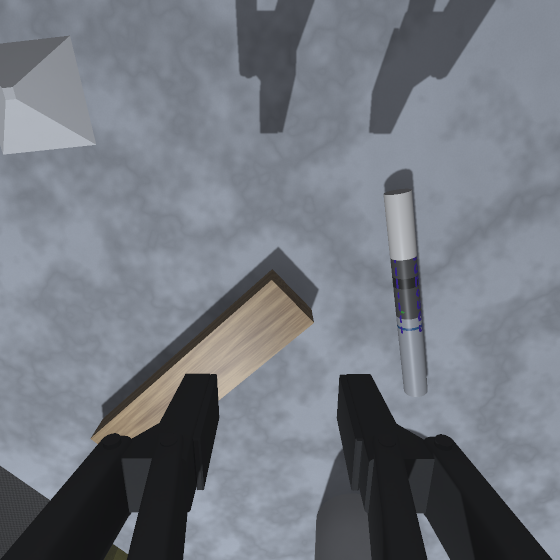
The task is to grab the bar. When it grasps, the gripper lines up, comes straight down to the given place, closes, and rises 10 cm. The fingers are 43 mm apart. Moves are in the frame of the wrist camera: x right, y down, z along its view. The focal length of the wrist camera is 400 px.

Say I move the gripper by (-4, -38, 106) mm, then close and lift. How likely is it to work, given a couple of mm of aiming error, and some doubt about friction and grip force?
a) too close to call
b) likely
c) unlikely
c
